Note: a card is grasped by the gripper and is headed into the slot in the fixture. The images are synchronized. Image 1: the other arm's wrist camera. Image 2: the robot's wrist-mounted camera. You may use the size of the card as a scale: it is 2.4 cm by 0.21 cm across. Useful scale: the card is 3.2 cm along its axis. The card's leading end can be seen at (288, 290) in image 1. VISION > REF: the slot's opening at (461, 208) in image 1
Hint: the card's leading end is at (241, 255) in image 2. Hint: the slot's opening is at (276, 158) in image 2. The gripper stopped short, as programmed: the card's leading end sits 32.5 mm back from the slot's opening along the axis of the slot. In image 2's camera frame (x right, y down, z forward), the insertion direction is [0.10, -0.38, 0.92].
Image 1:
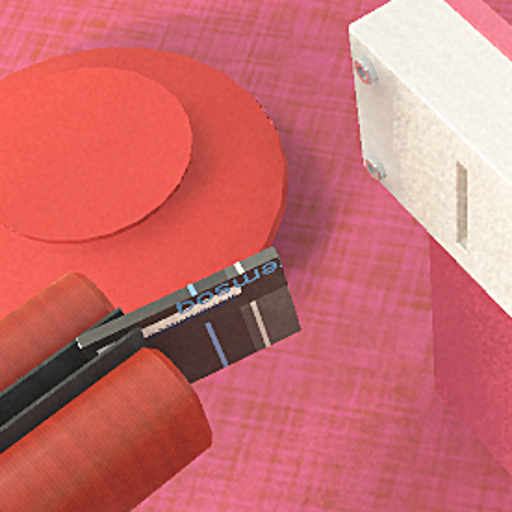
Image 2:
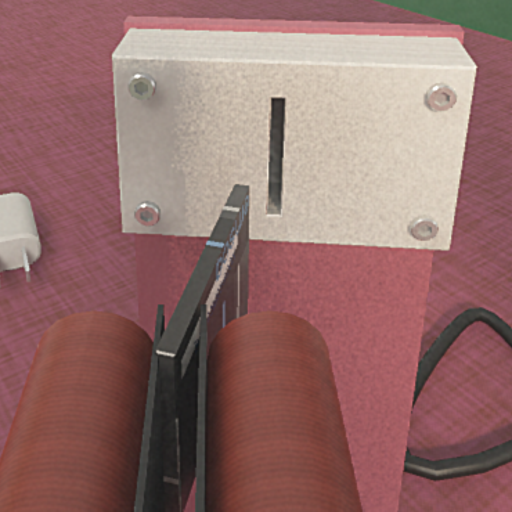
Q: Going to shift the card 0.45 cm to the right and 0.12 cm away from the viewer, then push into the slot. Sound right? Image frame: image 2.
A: No. Swing the card's back end 10° to the right and 2° toward the viewer, pivoting on its leading end. Then make that move, and slide it straight in.
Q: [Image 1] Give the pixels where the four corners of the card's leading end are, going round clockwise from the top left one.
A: (273, 245), (279, 255), (301, 330), (296, 320)
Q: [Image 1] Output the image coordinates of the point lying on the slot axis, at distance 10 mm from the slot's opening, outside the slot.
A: (415, 239)
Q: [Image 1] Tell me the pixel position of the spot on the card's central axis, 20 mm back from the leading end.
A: (173, 344)
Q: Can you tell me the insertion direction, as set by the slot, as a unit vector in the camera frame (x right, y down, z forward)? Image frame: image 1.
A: [0.77, -0.54, 0.34]
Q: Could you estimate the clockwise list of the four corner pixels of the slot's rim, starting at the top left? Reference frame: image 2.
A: (270, 98), (285, 98), (280, 215), (267, 215)
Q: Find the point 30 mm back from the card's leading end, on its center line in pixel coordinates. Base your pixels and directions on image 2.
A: (175, 424)
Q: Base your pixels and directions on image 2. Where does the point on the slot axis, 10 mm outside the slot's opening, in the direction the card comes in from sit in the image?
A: (275, 186)
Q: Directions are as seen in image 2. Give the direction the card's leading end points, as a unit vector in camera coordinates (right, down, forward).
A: [0.27, -0.40, 0.88]
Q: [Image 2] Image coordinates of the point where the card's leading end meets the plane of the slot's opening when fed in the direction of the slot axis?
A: (252, 151)
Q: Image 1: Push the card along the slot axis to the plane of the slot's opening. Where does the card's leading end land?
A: (444, 187)
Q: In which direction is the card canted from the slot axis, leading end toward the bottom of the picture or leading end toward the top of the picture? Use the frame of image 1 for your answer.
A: Down
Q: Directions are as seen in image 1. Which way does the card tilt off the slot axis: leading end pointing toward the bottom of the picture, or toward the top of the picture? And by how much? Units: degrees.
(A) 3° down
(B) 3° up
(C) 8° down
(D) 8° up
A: C
